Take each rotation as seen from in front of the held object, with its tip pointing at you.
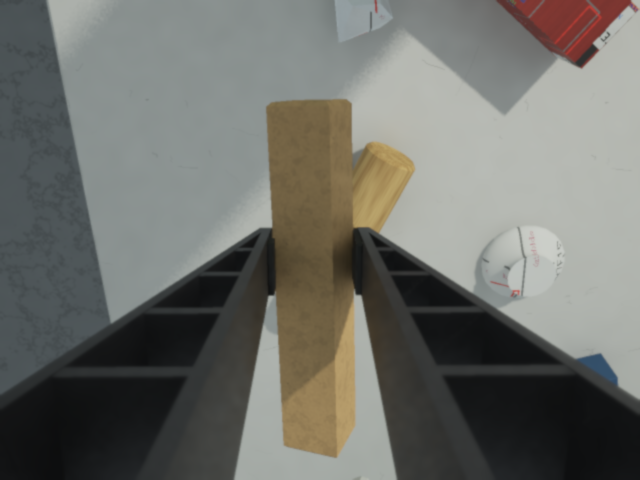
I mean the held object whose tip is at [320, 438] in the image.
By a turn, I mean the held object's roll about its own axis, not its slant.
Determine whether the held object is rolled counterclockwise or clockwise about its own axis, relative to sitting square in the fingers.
counterclockwise
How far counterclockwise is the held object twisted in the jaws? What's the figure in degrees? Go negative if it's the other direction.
+22.2
